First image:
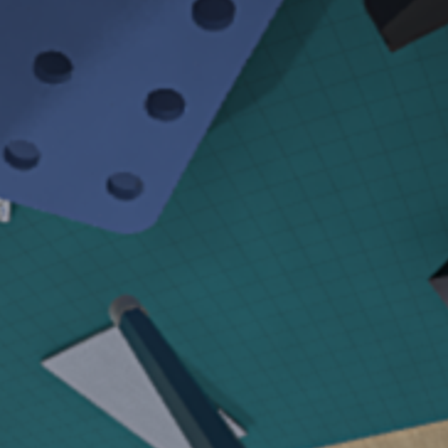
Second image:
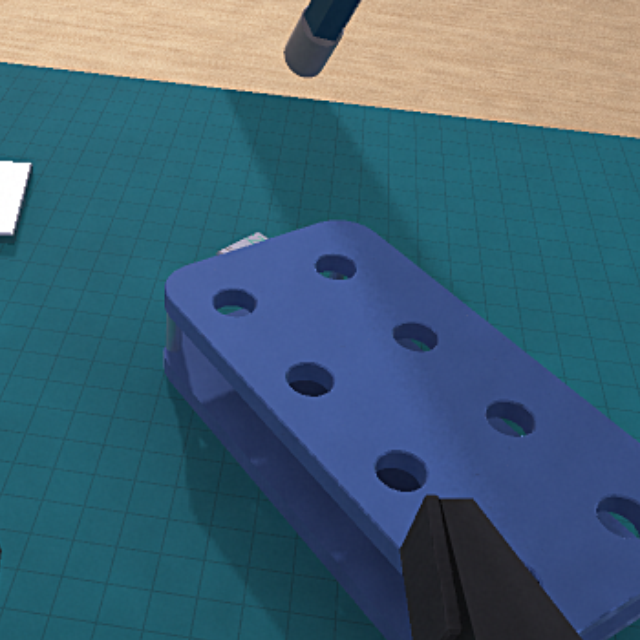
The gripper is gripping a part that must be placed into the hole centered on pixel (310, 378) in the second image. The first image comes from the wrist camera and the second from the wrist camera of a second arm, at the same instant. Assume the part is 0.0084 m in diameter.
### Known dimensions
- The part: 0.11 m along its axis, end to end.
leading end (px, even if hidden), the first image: (124, 309)
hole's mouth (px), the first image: (165, 105)
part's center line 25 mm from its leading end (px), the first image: (146, 341)
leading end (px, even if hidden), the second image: (302, 60)
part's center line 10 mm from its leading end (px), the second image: (322, 23)
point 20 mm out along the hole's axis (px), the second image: (324, 313)
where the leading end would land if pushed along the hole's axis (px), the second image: (263, 338)
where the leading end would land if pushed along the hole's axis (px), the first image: (147, 151)
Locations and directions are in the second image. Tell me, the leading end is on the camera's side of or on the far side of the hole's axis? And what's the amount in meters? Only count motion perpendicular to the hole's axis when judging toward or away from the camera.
0.0129 m to the far side
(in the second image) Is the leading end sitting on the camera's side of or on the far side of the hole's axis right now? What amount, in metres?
0.0129 m to the far side
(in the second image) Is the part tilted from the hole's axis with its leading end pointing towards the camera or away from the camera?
away
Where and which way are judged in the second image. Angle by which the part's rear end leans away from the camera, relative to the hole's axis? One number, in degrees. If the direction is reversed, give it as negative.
-31
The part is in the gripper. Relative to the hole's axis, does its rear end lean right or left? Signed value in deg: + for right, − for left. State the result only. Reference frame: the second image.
17
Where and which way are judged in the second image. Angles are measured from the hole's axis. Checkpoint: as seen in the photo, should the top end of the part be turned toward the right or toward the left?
left
